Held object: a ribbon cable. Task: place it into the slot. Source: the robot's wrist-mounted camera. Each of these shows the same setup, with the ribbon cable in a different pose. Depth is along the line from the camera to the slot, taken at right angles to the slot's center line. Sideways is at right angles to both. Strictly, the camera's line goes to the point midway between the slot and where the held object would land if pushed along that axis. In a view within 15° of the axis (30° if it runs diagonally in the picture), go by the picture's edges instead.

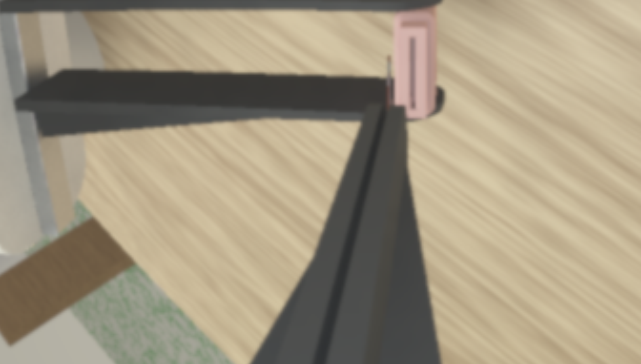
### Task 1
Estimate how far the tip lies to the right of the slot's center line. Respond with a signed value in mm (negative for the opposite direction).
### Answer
-4
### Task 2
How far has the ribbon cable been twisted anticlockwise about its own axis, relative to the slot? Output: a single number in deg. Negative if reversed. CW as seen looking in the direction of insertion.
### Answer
0
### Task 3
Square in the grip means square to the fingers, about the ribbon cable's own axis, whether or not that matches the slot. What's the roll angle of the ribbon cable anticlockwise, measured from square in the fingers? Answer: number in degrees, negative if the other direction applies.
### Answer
0
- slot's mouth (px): (413, 73)
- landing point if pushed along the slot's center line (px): (394, 72)

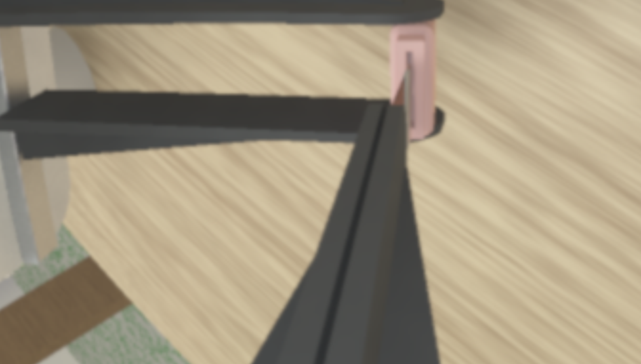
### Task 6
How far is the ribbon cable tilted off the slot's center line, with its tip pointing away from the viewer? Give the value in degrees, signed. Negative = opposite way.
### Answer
1
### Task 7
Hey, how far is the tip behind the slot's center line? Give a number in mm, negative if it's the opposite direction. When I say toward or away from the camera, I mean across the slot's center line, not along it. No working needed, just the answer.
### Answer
2
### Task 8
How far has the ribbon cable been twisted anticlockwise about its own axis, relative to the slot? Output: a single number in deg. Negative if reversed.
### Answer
0
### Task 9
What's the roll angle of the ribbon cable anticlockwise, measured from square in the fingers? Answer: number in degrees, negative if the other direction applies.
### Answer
0
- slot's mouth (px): (410, 90)
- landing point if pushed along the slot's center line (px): (409, 101)

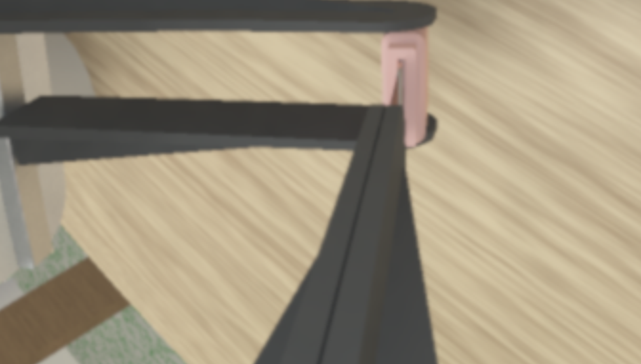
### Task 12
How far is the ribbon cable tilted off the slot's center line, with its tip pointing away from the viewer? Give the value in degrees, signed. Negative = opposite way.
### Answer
0
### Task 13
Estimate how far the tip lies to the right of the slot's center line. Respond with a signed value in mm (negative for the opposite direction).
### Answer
0
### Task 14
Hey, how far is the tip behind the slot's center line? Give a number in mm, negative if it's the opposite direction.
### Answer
0
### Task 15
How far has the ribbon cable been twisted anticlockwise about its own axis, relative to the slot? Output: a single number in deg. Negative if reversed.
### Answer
0
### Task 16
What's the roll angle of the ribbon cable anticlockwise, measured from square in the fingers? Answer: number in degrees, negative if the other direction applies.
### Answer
0
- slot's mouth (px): (401, 98)
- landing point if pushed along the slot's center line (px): (401, 98)

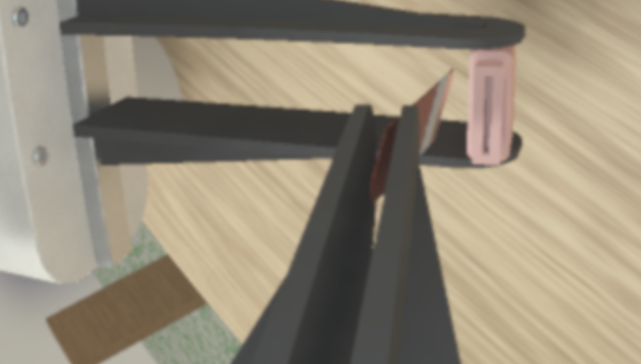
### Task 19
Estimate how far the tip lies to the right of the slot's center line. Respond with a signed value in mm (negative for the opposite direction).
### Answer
-8
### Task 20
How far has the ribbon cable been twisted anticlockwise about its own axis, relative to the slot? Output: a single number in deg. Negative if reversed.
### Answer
-15
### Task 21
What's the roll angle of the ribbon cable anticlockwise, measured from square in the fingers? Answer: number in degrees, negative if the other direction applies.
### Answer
-15
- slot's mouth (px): (487, 116)
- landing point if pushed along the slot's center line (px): (443, 103)

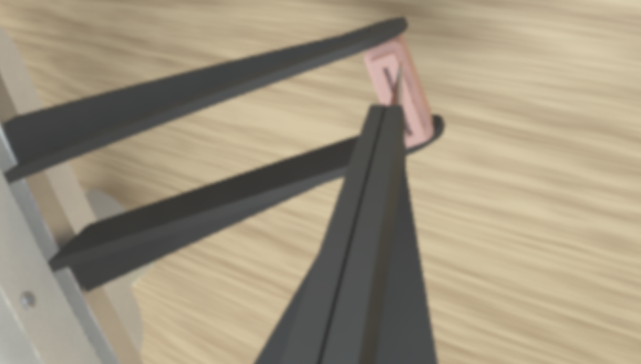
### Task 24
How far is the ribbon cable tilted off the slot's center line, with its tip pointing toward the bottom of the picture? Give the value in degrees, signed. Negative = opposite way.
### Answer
-4
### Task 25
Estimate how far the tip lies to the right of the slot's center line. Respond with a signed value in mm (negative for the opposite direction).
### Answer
1
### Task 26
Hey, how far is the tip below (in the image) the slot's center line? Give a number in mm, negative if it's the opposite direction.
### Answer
-3
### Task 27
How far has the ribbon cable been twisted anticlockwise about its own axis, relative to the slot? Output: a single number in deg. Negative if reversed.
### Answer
-20
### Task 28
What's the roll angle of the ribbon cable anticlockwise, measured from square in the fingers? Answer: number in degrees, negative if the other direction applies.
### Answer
0
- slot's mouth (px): (398, 102)
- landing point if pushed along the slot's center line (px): (402, 85)

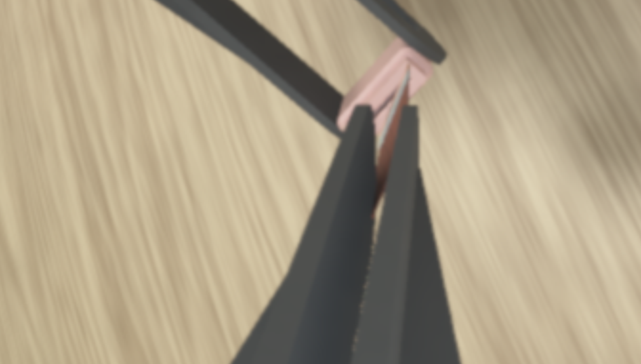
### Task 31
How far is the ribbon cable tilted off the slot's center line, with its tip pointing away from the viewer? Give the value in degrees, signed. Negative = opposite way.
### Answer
-2
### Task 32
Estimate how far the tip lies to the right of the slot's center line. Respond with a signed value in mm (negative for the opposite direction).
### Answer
2
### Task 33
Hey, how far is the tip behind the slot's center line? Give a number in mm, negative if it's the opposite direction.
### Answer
-3
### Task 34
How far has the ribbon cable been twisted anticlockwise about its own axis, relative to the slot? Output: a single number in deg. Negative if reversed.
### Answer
20
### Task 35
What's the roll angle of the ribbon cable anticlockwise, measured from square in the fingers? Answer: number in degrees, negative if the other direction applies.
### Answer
-21
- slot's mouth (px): (384, 105)
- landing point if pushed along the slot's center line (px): (395, 89)

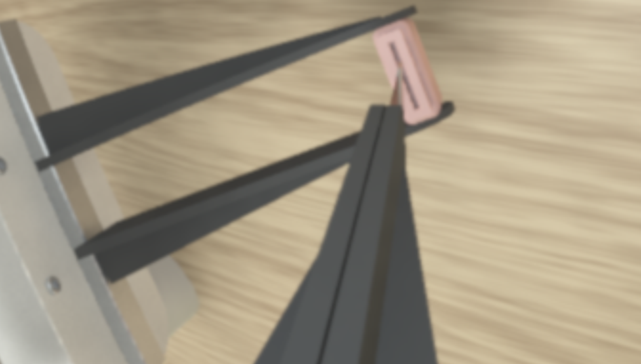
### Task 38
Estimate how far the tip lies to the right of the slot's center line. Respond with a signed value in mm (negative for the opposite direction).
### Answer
1
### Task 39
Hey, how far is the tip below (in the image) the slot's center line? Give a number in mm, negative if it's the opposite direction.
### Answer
2
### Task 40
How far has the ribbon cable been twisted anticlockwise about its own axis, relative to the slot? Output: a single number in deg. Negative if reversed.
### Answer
-21
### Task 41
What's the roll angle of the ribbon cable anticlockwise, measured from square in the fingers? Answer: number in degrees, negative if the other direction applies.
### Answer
0
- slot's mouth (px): (404, 75)
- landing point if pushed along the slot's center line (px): (408, 86)

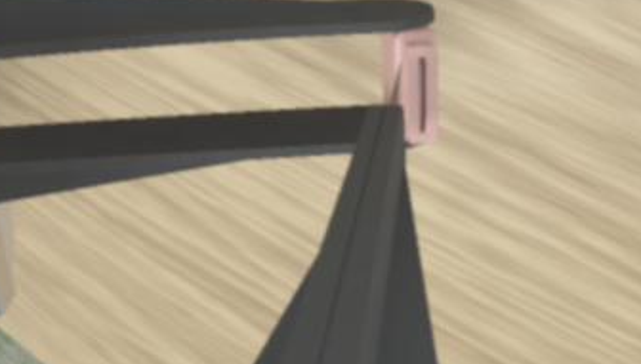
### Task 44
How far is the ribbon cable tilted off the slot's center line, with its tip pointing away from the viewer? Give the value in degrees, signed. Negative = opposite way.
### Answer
7
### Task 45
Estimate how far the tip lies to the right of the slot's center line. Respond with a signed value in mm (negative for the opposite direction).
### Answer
-4
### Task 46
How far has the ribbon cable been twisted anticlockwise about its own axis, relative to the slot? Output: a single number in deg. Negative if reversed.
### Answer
-1
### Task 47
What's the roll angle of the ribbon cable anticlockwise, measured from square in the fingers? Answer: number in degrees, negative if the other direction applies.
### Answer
0
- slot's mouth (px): (422, 95)
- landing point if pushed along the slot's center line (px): (401, 98)
